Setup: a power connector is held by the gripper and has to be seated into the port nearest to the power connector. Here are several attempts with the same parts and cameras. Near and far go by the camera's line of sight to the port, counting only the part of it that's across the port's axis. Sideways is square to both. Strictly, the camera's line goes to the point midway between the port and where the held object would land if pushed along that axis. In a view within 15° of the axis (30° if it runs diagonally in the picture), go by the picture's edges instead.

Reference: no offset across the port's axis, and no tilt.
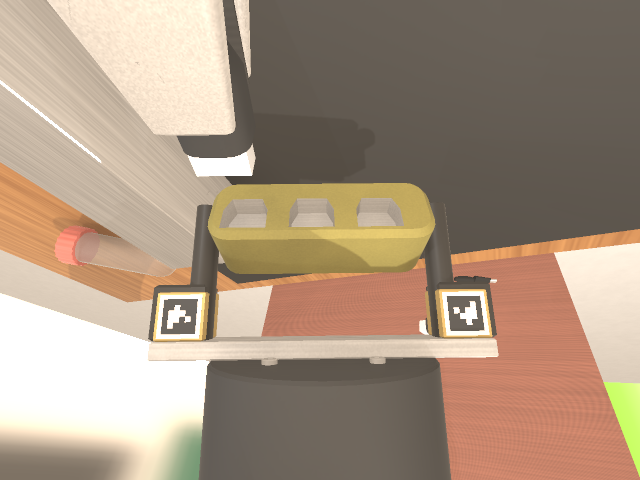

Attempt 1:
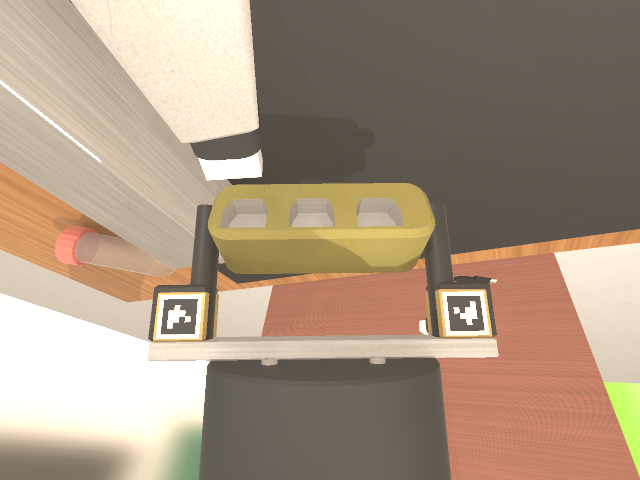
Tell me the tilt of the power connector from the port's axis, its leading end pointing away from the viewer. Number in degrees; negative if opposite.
-3
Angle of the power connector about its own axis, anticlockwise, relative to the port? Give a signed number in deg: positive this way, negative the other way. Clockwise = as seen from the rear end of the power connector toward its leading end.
5
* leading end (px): (236, 165)

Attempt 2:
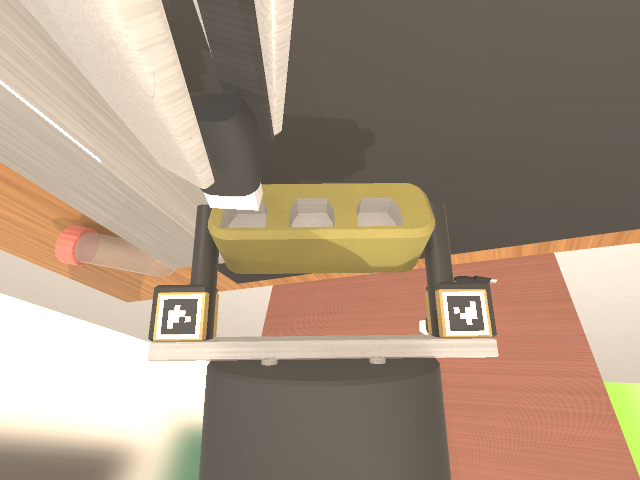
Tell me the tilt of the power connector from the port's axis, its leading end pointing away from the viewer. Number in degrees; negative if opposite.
0
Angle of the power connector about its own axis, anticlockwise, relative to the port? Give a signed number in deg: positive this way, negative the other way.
-4
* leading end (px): (239, 195)

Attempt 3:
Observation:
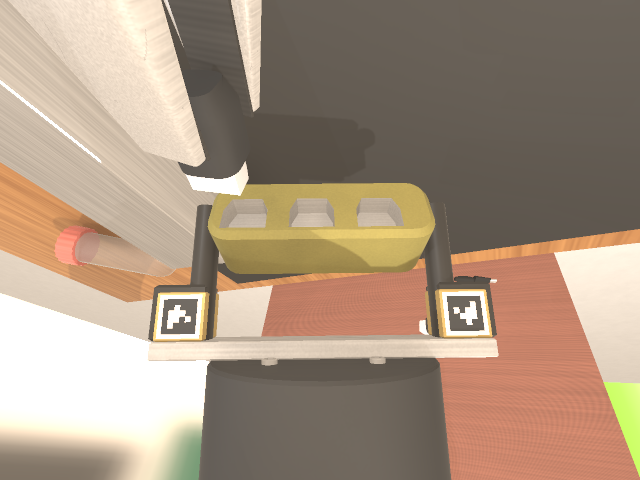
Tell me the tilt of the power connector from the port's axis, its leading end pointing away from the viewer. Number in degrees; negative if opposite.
0
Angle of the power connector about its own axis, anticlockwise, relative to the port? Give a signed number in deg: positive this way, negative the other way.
-10
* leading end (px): (224, 179)

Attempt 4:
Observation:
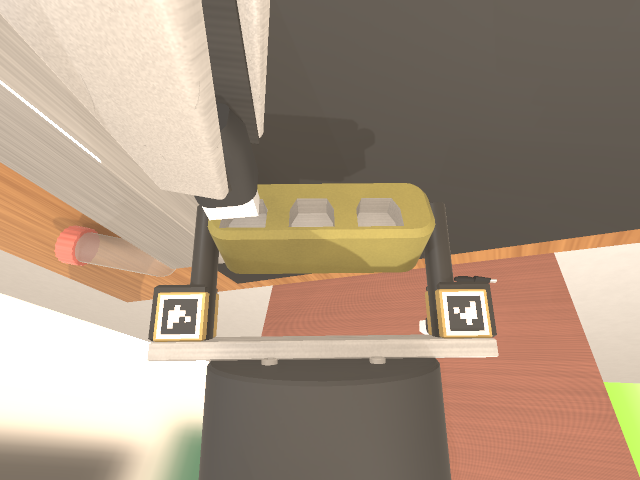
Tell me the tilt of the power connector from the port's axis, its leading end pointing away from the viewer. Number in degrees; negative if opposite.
0
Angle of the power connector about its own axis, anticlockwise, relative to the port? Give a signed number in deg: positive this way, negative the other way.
4
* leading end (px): (236, 203)

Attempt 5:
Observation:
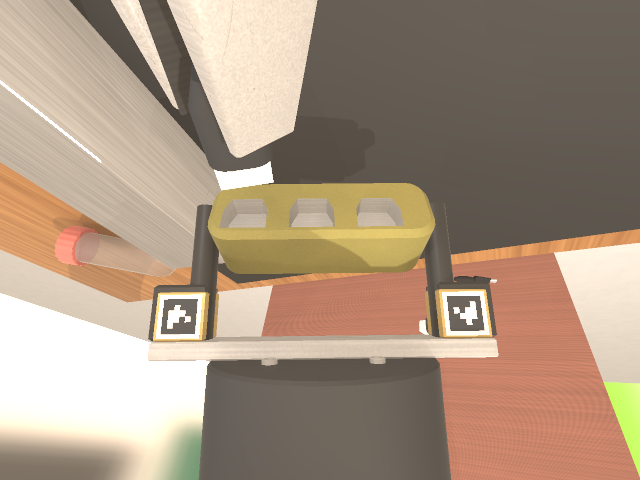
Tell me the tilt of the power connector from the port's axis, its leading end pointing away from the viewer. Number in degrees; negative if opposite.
-1
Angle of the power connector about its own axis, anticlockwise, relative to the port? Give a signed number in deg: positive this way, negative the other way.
13
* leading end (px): (246, 173)

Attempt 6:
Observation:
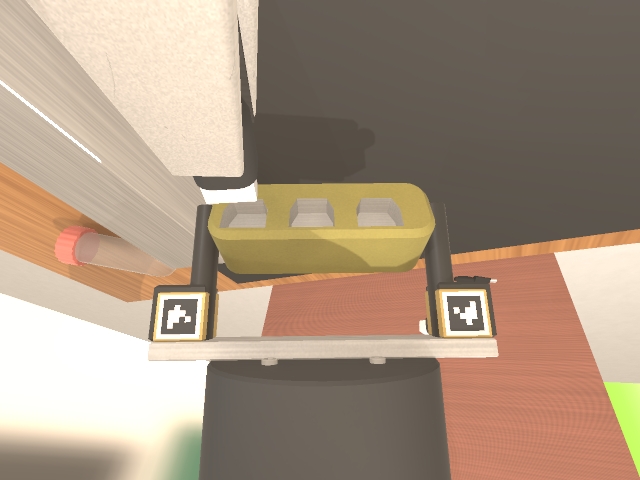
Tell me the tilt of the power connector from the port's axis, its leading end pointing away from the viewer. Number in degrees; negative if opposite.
2
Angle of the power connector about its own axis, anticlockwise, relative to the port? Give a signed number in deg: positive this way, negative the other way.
6
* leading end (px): (233, 188)
